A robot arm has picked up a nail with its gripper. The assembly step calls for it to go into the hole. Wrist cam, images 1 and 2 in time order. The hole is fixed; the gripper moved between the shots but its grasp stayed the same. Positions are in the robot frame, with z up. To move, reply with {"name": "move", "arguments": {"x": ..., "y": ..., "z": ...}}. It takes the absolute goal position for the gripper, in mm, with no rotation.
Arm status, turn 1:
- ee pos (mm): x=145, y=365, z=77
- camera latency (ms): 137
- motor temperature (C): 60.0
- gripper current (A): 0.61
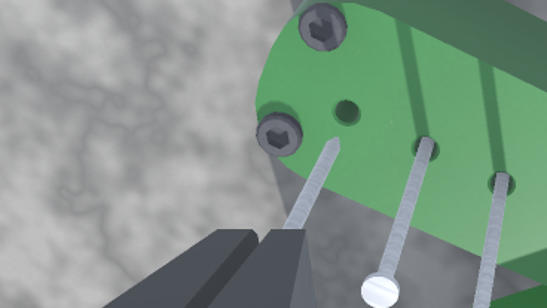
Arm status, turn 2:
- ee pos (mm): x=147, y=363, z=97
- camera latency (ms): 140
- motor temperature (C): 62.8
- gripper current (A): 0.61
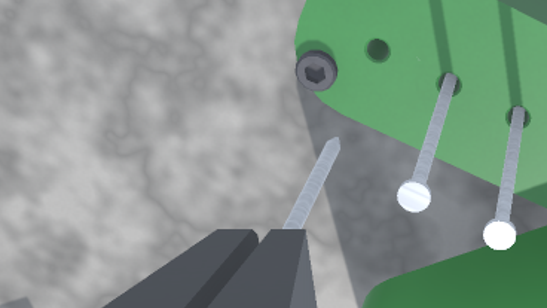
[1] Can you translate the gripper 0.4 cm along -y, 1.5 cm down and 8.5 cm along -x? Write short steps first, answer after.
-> Now at x=147, y=363, z=97
Move by x=-85, y=-4, z=-15
x: 147 - 85 = 62
y: 363 - 4 = 359
z: 97 - 15 = 82
Answer: {"name": "move", "arguments": {"x": 62, "y": 359, "z": 82}}

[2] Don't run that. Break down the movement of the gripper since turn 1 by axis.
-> x=2, y=-2, z=20
